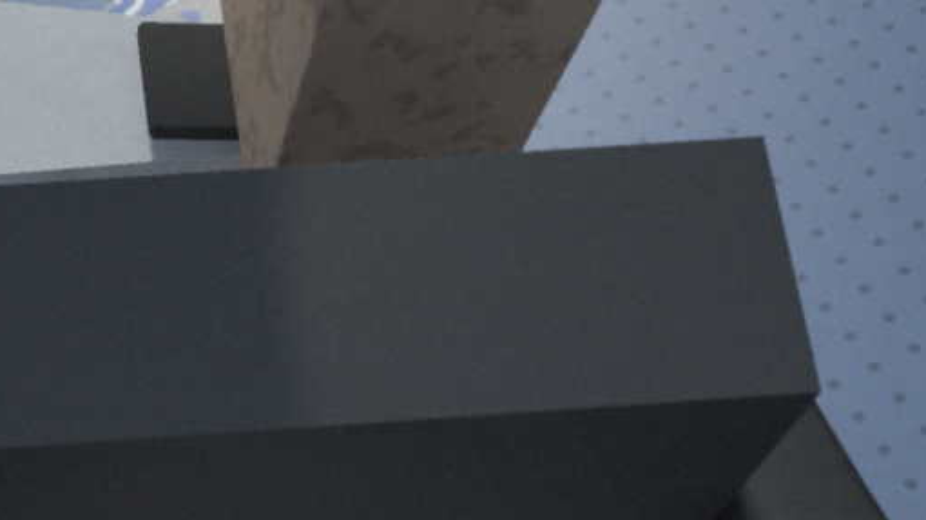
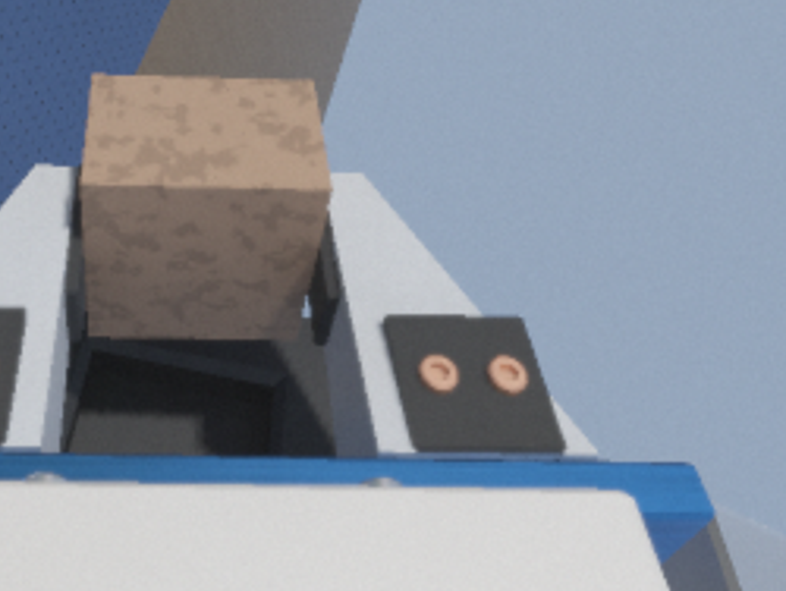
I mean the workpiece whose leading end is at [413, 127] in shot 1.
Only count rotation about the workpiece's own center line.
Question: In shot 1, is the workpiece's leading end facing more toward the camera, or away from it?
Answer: toward
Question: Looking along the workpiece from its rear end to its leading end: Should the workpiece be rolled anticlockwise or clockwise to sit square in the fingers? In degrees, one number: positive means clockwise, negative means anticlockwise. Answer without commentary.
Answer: 0
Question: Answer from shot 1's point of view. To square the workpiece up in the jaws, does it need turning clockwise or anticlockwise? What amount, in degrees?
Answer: 0°
